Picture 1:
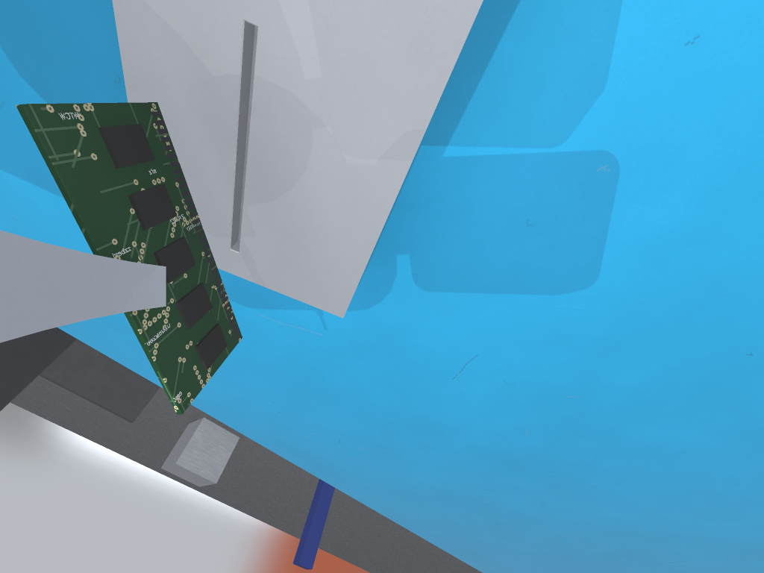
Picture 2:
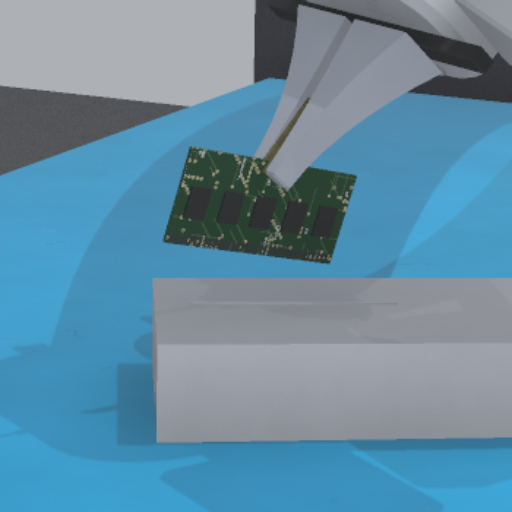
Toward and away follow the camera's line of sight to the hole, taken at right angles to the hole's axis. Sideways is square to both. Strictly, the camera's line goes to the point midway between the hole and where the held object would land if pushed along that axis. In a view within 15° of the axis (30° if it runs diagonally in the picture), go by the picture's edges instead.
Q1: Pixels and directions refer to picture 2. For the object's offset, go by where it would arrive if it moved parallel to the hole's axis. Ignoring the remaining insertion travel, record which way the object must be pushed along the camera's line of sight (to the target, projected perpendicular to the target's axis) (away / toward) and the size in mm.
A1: Away, 0.6 mm
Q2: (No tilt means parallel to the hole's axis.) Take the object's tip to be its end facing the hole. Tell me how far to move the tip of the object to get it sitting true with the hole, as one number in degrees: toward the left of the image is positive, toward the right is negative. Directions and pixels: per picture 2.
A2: -15.3°
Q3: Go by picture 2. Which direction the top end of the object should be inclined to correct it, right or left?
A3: It should be inclined to the left.
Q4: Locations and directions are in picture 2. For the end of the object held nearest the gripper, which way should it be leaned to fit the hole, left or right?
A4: left
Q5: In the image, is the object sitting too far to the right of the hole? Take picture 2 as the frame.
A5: No
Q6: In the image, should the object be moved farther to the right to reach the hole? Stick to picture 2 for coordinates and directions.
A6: Yes
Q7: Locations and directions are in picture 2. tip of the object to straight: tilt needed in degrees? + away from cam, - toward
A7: +2.0°
